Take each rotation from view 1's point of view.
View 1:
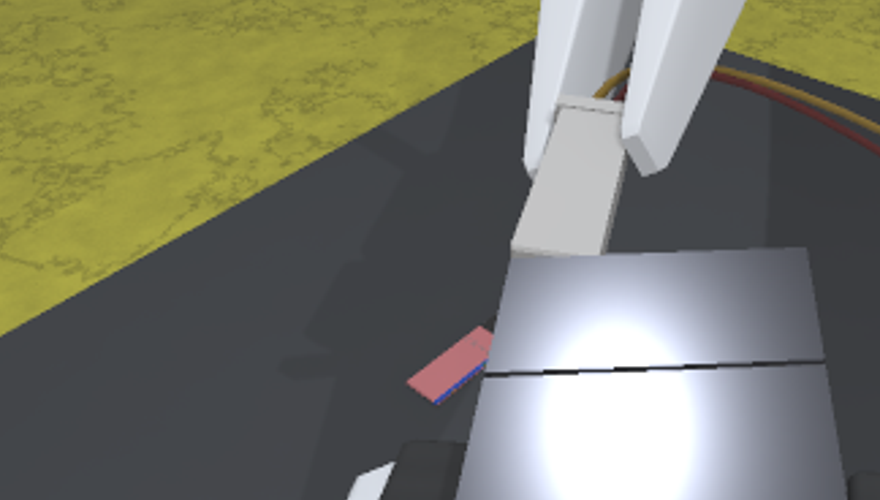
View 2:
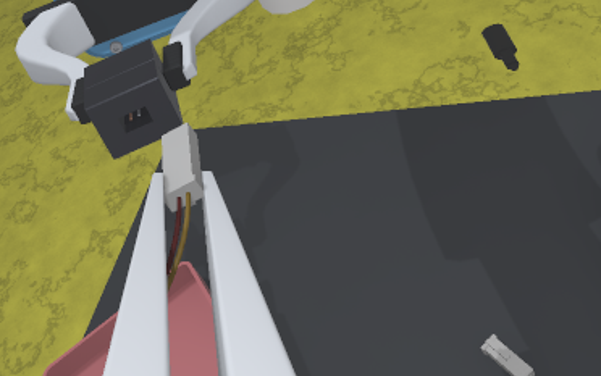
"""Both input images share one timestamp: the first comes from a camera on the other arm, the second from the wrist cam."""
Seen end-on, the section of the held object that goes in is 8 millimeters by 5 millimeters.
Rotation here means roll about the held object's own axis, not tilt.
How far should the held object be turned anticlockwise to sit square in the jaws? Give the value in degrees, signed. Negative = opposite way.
31
